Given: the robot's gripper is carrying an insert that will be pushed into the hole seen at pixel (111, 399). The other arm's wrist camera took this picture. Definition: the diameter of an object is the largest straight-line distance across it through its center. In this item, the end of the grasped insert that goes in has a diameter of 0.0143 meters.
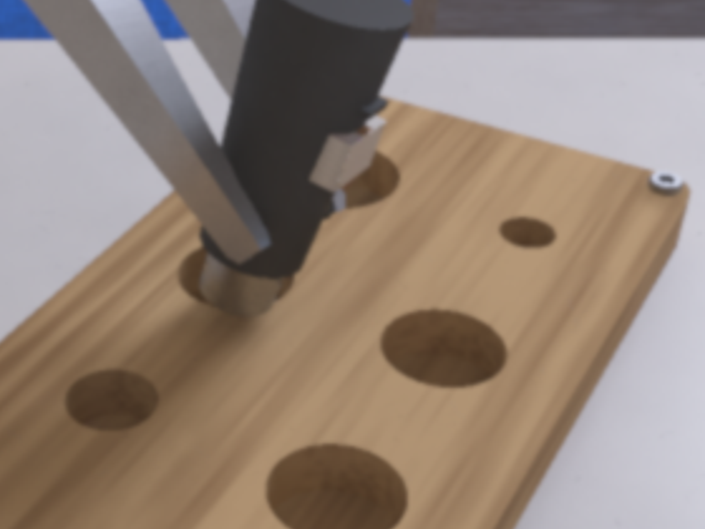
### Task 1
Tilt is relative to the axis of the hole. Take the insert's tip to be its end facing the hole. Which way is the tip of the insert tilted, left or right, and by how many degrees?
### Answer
Left, 14.5 degrees

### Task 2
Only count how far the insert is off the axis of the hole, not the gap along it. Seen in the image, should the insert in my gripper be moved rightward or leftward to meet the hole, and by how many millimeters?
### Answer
Leftward, 22.2 mm

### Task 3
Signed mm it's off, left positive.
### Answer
-22.2 mm

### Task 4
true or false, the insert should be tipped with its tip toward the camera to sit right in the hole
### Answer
false

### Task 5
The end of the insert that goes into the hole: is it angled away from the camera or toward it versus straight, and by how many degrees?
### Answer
Toward the camera, 2.4°

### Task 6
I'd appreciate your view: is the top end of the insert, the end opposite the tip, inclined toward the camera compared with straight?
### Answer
No

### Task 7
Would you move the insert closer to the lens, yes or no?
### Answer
Yes

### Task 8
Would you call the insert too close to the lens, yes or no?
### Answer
No

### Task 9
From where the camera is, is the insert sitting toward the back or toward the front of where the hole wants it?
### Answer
back
